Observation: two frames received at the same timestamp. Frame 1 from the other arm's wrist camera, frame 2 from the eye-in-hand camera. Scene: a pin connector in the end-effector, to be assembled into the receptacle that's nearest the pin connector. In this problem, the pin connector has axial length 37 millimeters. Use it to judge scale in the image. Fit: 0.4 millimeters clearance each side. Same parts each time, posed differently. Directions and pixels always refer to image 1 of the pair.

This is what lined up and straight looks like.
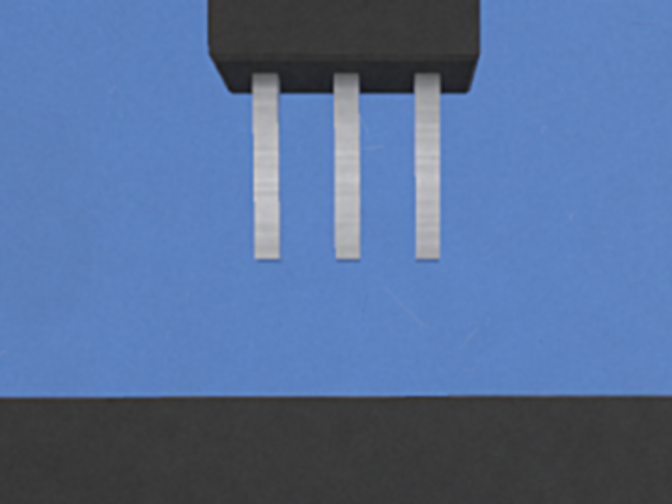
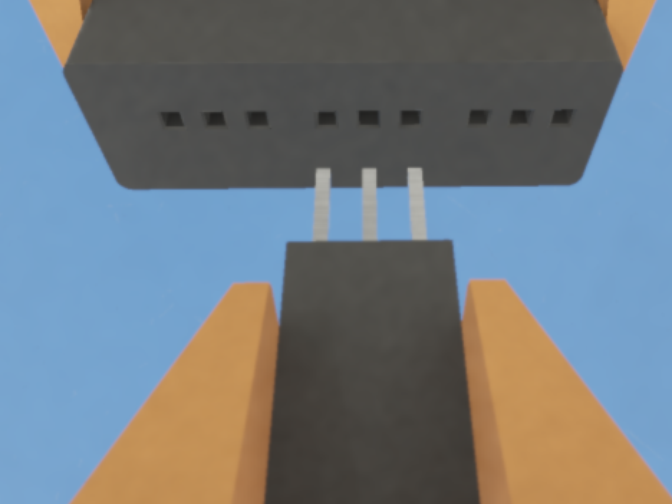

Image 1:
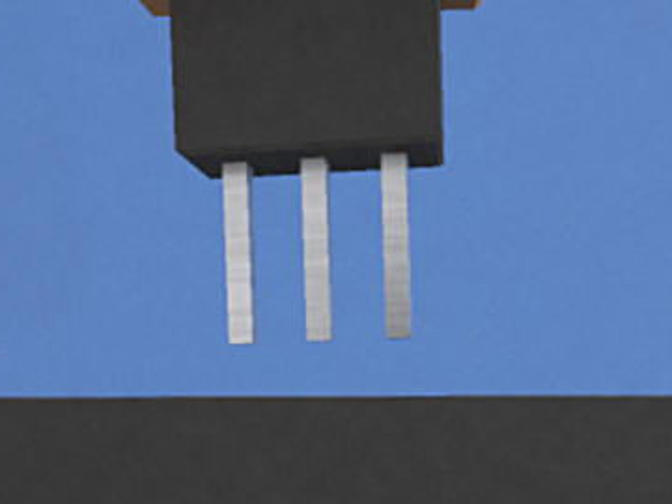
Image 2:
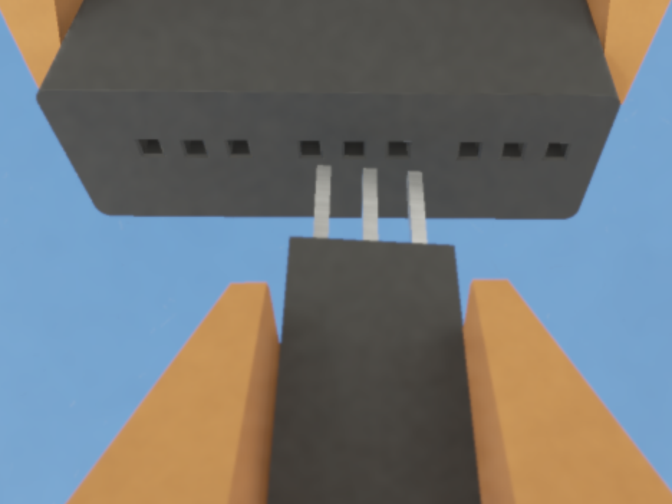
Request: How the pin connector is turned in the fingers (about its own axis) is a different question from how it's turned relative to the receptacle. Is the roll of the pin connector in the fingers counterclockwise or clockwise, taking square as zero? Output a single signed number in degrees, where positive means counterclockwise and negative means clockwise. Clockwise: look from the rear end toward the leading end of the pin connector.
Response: -6
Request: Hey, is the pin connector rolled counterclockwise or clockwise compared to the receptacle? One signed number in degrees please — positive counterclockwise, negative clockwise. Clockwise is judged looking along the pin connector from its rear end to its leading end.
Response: -6
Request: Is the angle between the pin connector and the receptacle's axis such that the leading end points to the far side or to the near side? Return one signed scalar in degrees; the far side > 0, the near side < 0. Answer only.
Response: -1
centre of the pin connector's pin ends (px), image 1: [321, 341]
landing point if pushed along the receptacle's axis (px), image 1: [321, 396]

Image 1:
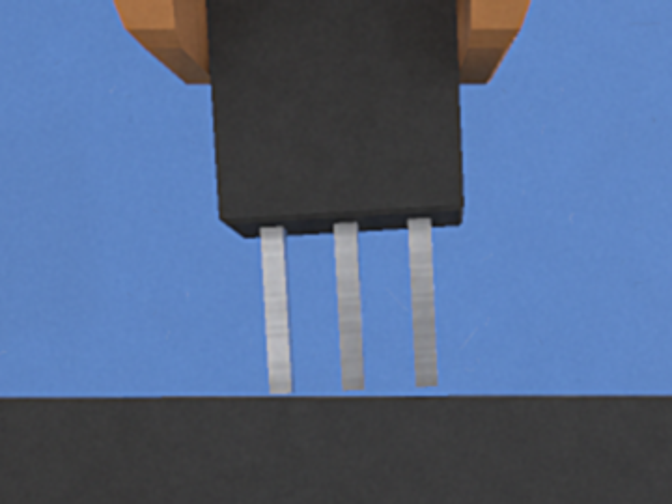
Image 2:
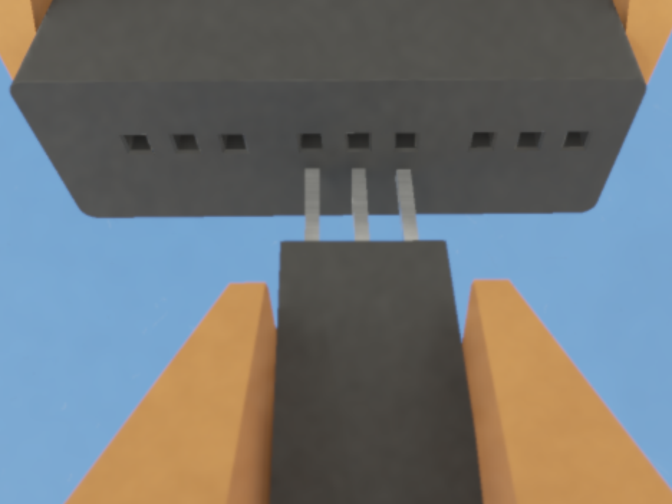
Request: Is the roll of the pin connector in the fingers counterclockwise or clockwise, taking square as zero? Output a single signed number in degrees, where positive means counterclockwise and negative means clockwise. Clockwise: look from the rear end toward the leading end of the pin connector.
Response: -4
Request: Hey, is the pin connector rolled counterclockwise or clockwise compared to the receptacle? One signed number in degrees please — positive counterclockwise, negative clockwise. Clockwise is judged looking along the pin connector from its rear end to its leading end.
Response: -4
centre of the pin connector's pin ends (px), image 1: [354, 390]
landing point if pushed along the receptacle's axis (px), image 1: [354, 396]
